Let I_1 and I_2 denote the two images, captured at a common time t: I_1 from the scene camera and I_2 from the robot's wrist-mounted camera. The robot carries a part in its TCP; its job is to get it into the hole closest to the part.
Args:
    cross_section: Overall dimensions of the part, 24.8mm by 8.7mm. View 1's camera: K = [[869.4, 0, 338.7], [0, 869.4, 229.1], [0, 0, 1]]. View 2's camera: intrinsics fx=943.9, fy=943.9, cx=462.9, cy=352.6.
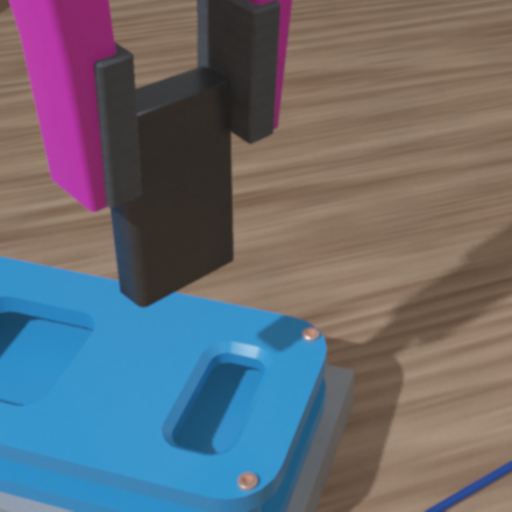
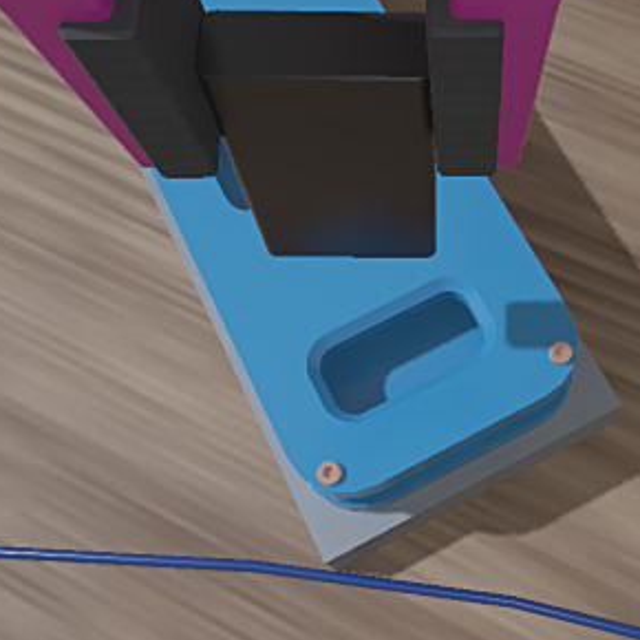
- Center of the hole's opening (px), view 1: [219, 394]
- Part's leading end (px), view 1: [178, 274]
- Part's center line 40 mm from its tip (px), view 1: [166, 102]
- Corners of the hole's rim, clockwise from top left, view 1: [215, 344], [269, 355], [224, 452], [164, 437]
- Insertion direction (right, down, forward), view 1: [-0.02, 0.79, 0.61]
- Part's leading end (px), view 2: [352, 231]
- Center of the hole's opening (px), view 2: [401, 347]
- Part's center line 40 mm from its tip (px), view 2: [318, 57]
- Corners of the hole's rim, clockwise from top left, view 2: [309, 353], [457, 279], [493, 342], [342, 419]
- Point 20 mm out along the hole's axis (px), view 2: [387, 306]
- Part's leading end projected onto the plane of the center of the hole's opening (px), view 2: [383, 320]
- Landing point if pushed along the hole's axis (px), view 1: [193, 390]

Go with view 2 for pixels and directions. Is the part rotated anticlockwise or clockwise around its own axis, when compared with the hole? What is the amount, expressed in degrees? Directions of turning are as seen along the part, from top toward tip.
Clockwise, 28°

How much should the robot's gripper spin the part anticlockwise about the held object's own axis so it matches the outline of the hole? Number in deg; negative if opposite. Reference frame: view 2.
28

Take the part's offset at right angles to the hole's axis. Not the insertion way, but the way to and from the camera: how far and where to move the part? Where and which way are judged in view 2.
6 mm closer to the camera

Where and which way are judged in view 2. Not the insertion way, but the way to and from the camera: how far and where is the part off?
6 mm too far from the camera
